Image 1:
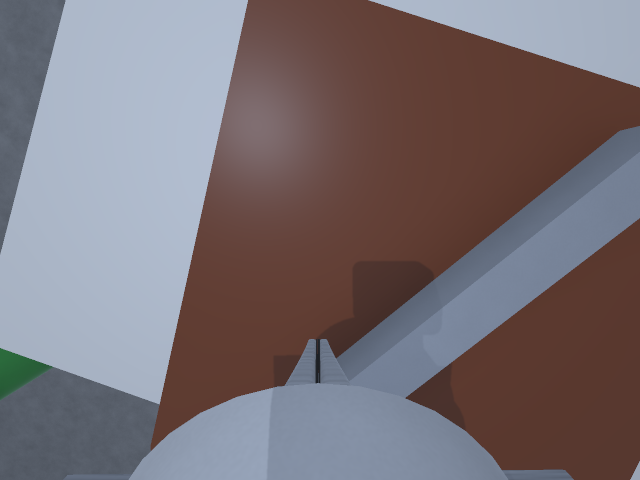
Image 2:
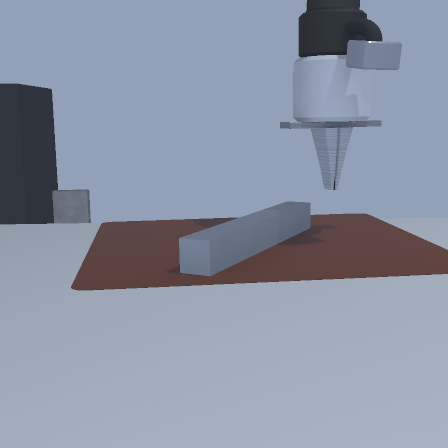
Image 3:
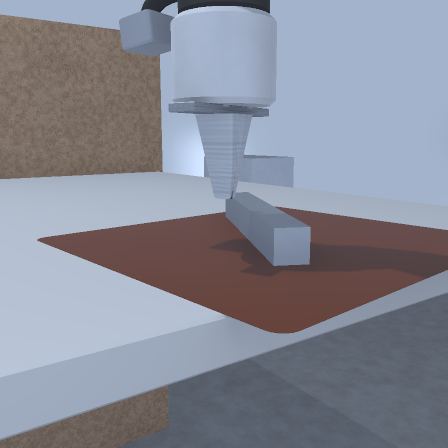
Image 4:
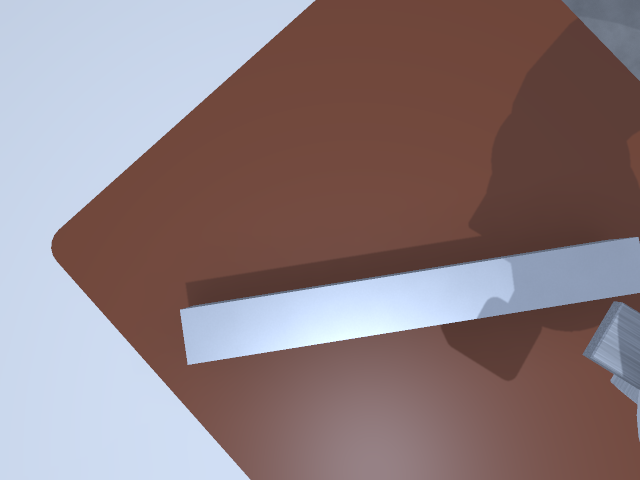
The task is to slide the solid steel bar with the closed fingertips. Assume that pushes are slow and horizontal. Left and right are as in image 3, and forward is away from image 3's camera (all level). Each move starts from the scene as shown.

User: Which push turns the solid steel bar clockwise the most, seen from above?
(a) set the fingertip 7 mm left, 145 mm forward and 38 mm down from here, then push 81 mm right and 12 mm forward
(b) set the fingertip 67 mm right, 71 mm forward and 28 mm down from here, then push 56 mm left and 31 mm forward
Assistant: (a)

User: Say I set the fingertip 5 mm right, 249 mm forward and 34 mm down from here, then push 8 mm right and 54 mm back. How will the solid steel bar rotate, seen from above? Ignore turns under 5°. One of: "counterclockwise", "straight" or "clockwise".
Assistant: straight

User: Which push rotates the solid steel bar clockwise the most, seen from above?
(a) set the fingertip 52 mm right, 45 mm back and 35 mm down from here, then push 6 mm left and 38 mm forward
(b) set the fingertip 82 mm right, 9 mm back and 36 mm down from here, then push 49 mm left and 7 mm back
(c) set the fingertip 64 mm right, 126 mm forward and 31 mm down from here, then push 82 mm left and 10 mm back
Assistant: (b)
